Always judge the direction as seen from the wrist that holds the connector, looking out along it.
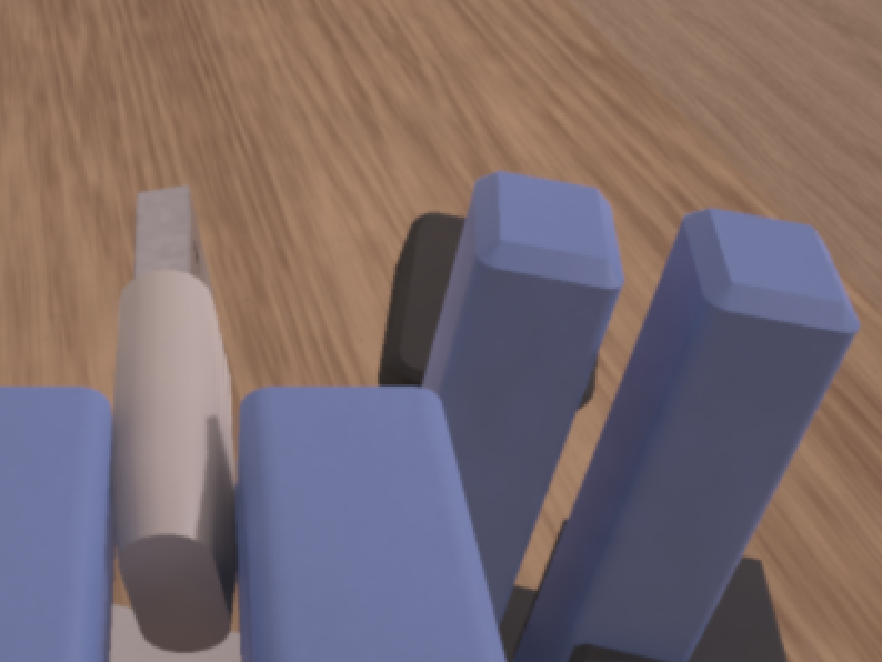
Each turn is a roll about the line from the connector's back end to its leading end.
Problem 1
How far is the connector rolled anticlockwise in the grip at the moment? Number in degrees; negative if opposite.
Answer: +11
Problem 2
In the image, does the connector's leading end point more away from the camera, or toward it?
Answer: away
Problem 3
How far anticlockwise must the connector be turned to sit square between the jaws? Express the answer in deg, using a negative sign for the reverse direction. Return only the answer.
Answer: -11
